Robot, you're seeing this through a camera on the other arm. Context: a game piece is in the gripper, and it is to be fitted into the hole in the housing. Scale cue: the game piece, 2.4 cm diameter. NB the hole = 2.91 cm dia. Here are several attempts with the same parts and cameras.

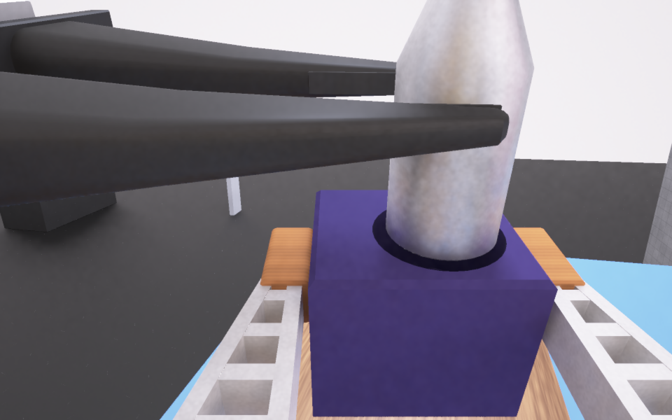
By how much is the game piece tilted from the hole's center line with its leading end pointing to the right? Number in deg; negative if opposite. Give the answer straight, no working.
0

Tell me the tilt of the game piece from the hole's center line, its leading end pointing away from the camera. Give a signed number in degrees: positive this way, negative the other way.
0
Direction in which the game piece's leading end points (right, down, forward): [0.00, 0.88, 0.48]
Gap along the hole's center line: 0.4 mm

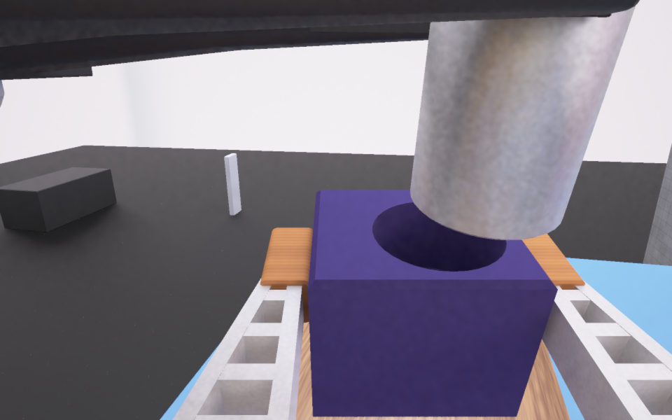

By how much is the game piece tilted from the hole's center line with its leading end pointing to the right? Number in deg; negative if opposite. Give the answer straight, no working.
-1

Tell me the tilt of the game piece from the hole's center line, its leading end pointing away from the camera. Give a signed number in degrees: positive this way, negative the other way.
1
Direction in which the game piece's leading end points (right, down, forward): [-0.02, 0.86, 0.50]
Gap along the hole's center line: 17.2 mm

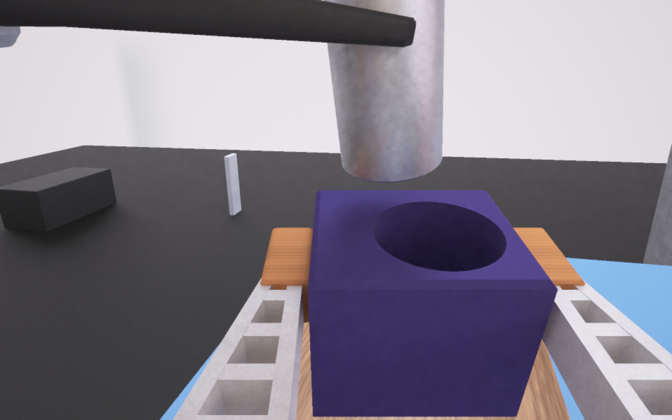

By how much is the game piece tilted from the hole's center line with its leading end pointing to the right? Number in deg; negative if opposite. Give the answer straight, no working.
6

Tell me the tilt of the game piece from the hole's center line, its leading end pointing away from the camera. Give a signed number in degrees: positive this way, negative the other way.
4
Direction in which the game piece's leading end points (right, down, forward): [0.12, 0.85, 0.52]
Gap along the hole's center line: 11.2 mm

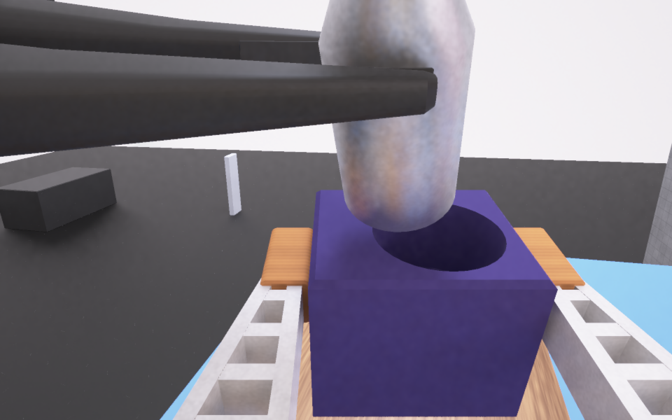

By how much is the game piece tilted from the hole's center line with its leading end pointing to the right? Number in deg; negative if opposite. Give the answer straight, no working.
3

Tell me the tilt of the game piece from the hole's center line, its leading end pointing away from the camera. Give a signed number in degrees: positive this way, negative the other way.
21
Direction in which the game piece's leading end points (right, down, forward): [0.13, 0.66, 0.74]
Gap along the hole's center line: 9.0 mm
